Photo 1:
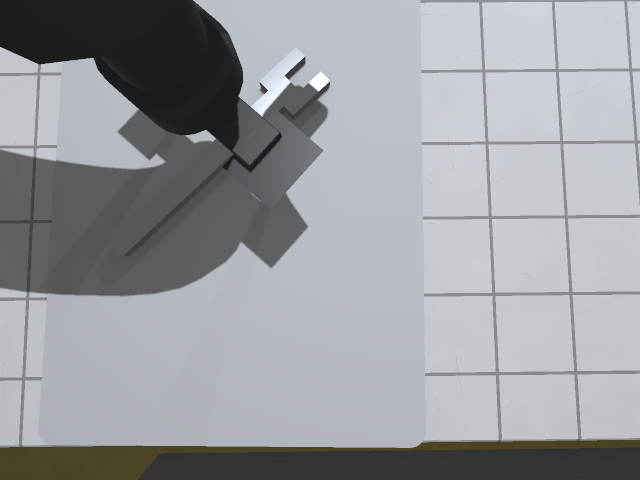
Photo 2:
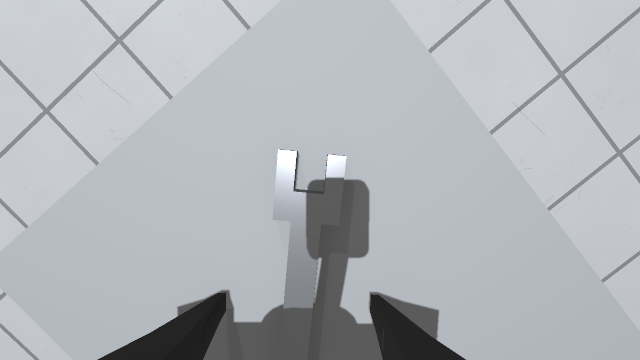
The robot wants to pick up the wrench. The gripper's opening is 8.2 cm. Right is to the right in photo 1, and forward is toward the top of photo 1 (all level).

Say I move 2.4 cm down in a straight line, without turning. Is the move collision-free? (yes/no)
no
